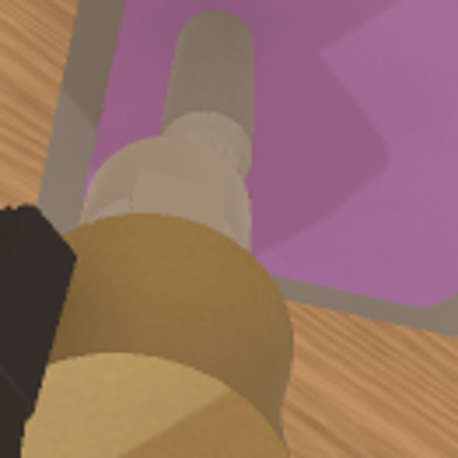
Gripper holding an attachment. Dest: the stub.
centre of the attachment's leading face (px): [168, 212]
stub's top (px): [204, 161]
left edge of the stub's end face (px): [170, 157]
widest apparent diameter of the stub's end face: 67 px
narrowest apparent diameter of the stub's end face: 62 px
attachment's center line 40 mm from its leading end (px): [137, 416]
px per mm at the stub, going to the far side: 6.7
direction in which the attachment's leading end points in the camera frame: [0.05, -0.27, 0.96]
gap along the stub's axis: 26.3 mm
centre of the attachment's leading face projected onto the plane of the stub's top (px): [181, 126]
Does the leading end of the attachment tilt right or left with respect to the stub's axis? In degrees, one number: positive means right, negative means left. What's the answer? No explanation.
0
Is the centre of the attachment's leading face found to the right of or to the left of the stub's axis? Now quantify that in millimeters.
left, 3.7 mm
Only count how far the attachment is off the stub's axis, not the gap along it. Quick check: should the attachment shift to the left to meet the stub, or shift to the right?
It should shift to the right.
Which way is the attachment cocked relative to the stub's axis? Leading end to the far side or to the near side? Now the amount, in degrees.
0°
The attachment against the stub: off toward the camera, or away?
toward the camera
